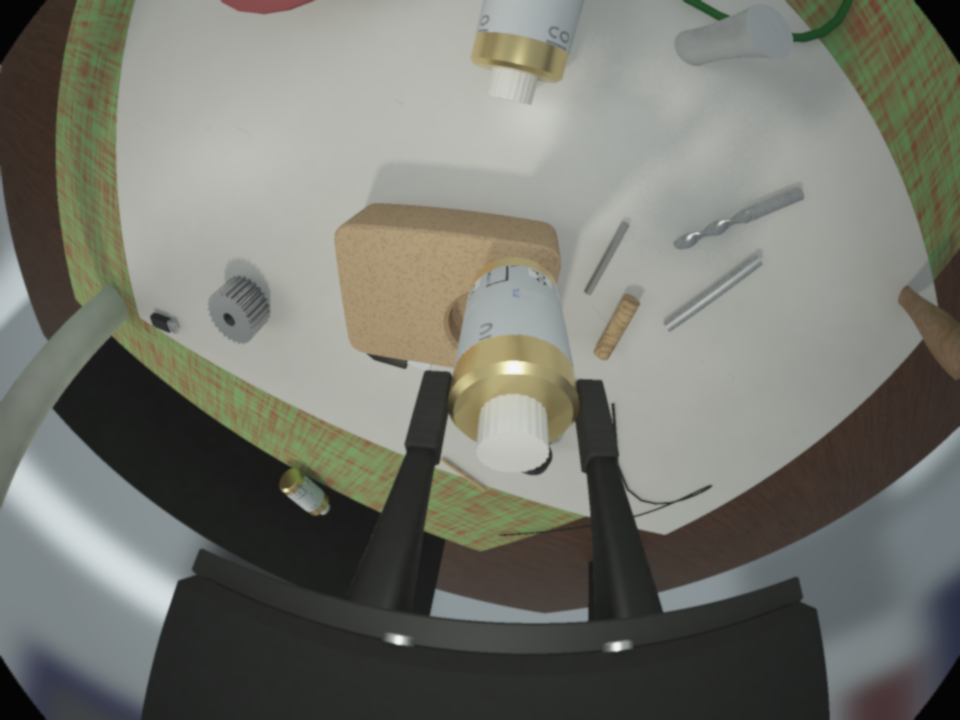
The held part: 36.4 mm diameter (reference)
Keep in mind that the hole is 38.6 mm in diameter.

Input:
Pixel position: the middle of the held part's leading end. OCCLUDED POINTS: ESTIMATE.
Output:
(513, 295)
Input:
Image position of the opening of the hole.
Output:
(487, 328)
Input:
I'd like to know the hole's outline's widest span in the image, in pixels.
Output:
80 px
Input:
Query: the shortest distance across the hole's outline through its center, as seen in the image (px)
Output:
64 px
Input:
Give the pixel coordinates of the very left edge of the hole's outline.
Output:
(447, 321)
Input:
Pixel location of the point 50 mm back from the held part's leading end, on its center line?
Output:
(513, 380)
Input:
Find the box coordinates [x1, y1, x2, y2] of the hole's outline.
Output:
[447, 293, 527, 358]
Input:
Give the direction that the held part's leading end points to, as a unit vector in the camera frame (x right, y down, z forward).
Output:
[0.08, -0.65, 0.75]
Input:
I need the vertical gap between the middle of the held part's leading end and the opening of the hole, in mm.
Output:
9.8 mm
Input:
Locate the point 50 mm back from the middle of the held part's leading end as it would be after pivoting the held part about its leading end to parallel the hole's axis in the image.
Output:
(503, 380)
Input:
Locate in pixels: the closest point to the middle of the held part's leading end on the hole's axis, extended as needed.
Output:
(484, 340)
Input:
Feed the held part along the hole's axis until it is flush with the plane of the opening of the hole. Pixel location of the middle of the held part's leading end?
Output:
(515, 284)
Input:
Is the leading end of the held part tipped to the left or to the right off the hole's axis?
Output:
Left
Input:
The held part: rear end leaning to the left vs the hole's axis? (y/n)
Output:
No
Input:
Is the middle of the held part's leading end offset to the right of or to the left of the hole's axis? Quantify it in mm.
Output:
Right, 9.3 mm
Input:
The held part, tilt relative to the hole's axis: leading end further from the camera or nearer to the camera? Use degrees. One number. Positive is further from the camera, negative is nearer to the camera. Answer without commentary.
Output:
+1
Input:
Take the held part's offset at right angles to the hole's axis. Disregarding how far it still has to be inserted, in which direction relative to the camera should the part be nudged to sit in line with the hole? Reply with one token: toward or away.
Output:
away
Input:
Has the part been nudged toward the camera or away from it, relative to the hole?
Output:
Toward it
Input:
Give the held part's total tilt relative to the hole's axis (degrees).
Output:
3 degrees
